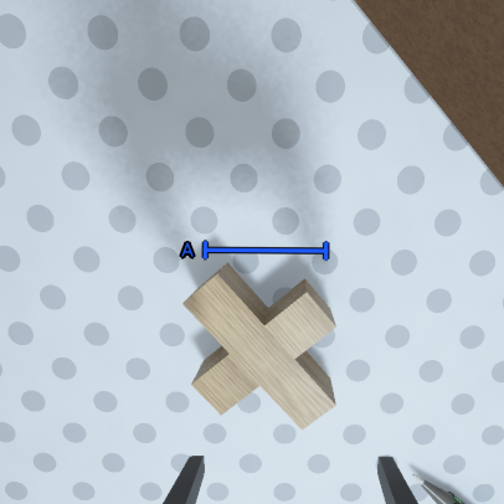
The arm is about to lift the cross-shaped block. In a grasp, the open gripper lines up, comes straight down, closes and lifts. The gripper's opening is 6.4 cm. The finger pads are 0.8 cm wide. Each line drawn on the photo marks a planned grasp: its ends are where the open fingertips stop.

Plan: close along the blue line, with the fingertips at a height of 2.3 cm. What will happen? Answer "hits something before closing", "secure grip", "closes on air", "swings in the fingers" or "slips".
closes on air
